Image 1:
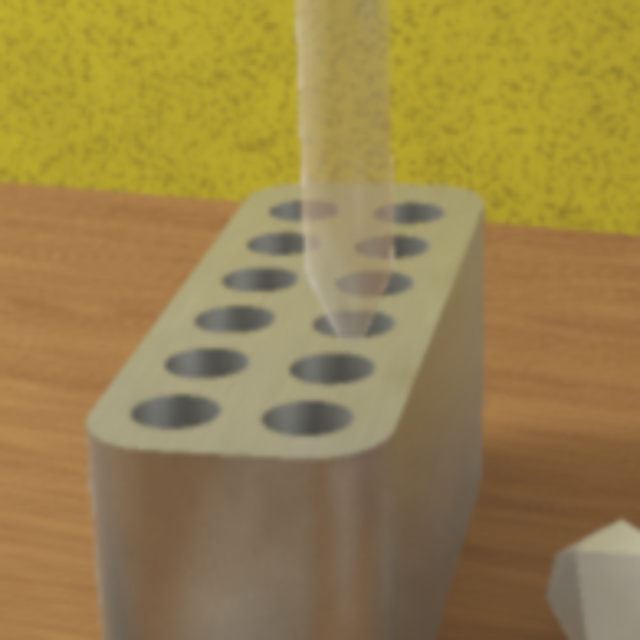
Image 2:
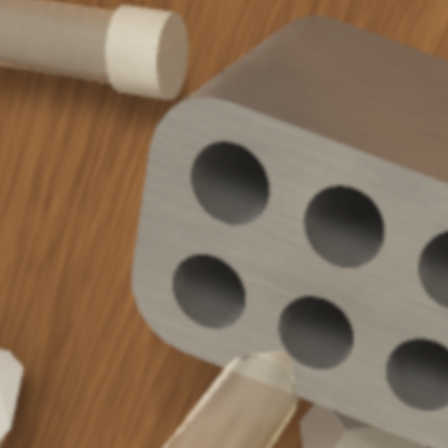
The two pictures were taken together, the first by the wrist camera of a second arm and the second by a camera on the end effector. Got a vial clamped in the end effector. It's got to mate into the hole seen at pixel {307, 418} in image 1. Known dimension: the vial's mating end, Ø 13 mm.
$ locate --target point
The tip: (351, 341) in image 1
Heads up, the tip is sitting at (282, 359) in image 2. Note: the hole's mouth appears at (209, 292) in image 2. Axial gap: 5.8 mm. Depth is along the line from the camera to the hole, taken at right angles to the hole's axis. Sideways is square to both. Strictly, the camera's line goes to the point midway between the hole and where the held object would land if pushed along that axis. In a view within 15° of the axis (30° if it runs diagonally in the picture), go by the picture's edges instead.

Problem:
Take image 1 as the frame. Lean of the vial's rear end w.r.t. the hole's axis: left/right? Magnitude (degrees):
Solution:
0 degrees
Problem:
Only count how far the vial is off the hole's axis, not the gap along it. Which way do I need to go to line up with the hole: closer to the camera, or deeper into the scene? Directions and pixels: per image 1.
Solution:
Closer to the camera.
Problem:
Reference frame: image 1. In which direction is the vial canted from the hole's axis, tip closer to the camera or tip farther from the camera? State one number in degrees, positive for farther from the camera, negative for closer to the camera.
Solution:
0
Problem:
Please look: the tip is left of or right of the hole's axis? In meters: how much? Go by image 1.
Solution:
0.0067 m right
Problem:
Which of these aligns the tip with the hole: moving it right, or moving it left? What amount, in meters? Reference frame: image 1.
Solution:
0.0067 m left
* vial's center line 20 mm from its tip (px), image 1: (348, 214)
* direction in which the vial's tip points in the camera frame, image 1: [0.06, 0.92, 0.38]
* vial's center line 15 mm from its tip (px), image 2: (251, 402)
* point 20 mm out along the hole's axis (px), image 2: (162, 343)
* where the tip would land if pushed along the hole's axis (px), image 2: (292, 344)
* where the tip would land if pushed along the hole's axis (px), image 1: (352, 377)
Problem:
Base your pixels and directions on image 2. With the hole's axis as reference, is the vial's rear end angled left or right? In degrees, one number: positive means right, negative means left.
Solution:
0
